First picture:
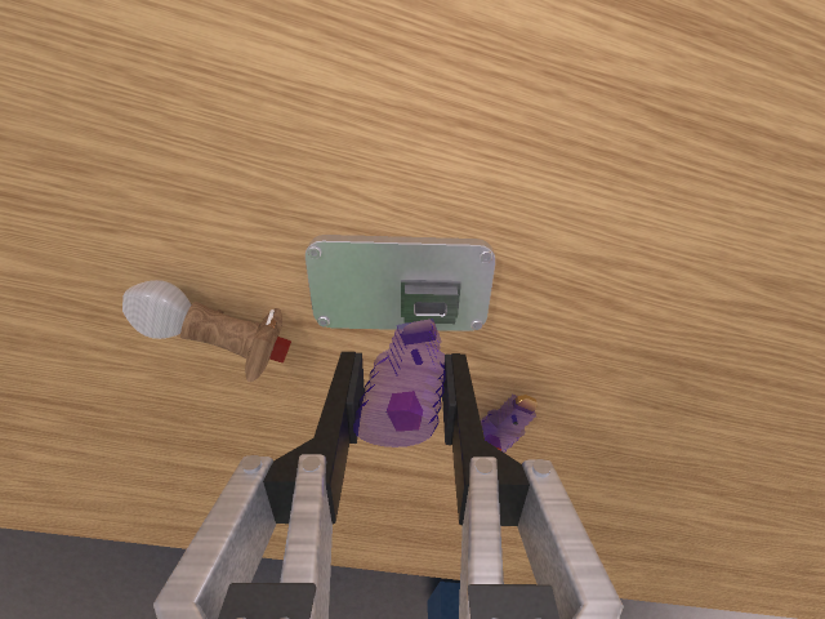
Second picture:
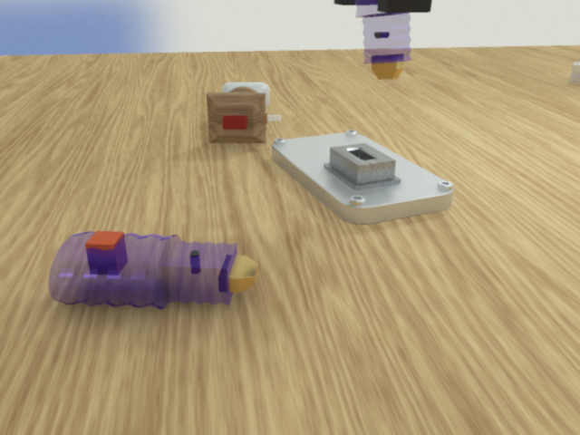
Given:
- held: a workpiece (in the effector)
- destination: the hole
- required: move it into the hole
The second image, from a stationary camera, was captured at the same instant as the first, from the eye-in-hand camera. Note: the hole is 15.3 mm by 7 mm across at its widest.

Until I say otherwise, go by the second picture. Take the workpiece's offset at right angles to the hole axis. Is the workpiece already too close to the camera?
No
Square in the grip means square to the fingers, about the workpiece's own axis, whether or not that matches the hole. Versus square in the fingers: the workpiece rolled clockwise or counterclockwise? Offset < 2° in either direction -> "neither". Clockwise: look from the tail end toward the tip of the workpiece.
counterclockwise
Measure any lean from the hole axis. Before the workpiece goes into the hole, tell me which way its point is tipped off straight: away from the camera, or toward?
Toward
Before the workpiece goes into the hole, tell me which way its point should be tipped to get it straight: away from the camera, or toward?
Away
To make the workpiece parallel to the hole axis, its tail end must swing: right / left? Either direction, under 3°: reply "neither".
right
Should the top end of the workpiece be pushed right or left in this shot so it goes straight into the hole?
Right.
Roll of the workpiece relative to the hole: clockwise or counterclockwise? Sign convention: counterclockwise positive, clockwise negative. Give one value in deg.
20
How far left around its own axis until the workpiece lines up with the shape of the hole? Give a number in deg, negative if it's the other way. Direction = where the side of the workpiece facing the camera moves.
20
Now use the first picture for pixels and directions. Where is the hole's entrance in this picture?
[430, 309]
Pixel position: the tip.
[422, 323]
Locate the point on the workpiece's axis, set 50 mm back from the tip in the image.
[396, 414]
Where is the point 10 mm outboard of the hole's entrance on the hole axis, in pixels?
[430, 321]
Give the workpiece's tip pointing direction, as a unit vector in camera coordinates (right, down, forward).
[0.16, -0.57, 0.80]
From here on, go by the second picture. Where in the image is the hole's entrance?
[361, 153]
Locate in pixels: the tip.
[387, 79]
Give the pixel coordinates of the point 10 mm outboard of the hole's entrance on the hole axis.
[363, 130]
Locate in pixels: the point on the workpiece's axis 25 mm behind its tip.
[386, 16]
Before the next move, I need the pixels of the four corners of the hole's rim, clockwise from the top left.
[346, 149], [360, 147], [378, 157], [363, 160]
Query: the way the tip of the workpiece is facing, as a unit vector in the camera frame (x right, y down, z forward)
[0.07, 0.96, 0.27]
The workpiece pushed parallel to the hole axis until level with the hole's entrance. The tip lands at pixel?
[382, 146]
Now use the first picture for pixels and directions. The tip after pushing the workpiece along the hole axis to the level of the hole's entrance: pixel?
[421, 286]
